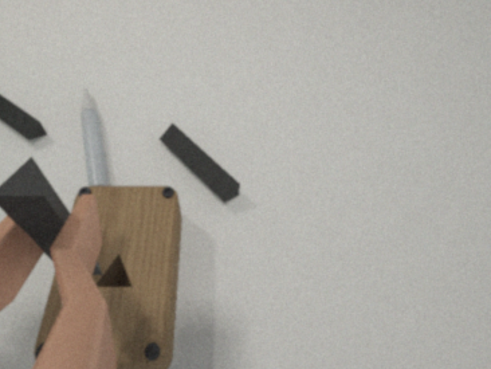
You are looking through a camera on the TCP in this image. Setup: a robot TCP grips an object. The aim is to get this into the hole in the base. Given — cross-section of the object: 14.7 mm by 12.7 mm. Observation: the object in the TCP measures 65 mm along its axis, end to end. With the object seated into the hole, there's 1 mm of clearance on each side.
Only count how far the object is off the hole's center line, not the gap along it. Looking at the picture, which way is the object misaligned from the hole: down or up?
Down
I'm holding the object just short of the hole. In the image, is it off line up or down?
down
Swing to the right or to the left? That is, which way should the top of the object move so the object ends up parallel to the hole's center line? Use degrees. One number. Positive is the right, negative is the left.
0
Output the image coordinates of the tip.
(86, 264)
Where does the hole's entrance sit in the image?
(115, 275)
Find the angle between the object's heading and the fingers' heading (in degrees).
62°
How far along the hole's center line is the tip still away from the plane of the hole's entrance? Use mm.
28.4 mm
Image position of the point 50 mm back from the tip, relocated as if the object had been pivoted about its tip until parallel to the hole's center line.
(41, 207)
